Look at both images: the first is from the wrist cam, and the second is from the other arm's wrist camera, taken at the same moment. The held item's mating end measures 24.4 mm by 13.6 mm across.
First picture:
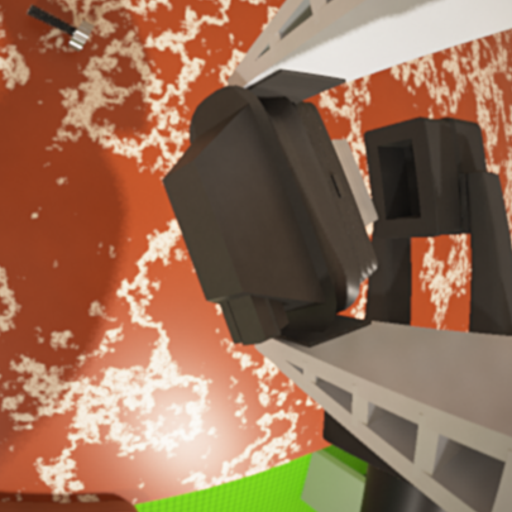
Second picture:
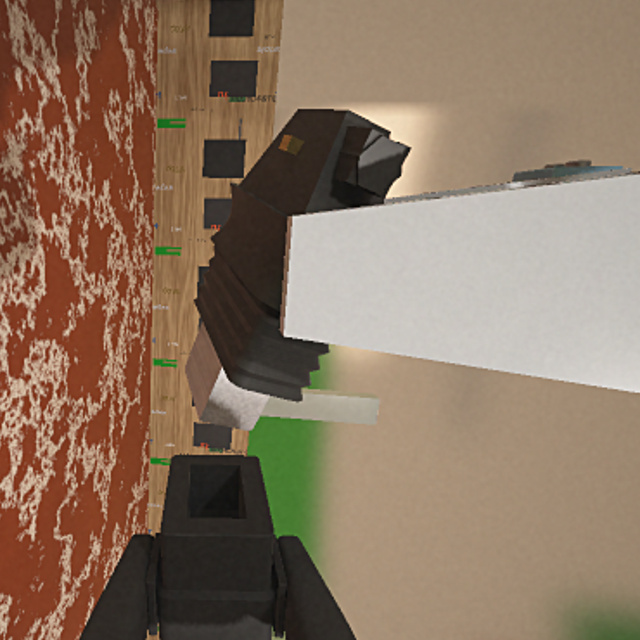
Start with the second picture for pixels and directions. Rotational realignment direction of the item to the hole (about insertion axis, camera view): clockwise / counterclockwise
clockwise
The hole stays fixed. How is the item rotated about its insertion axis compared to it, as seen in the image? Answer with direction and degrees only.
counterclockwise 13 degrees
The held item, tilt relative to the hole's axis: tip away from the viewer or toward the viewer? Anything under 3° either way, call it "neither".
away
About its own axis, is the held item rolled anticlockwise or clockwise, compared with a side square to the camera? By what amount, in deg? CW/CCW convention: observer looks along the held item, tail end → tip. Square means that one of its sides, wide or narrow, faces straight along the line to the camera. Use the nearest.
anticlockwise, 24°
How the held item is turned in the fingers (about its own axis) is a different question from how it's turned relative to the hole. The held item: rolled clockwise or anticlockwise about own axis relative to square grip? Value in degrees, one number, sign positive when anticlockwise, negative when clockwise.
14
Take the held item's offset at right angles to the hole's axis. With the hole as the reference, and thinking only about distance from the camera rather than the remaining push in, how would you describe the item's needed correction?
Further from the camera
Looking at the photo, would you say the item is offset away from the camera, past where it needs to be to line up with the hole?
No
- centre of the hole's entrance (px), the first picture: (399, 180)
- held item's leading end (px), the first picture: (344, 186)
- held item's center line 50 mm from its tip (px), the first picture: (249, 217)
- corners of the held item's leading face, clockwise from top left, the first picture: (312, 158), (347, 141), (377, 216), (340, 229)
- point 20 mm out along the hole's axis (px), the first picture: (362, 182)
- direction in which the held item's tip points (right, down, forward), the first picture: [0.70, -0.18, 0.69]
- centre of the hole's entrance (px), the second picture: (215, 488)
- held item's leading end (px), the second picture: (214, 399)
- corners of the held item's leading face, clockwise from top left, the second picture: (184, 371), (227, 381), (248, 431), (199, 421)
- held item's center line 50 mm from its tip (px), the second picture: (304, 198)
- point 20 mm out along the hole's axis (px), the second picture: (216, 425)
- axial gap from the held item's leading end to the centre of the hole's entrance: 0.0277 m
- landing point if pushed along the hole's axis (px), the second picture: (213, 490)
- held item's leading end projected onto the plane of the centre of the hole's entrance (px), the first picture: (397, 182)
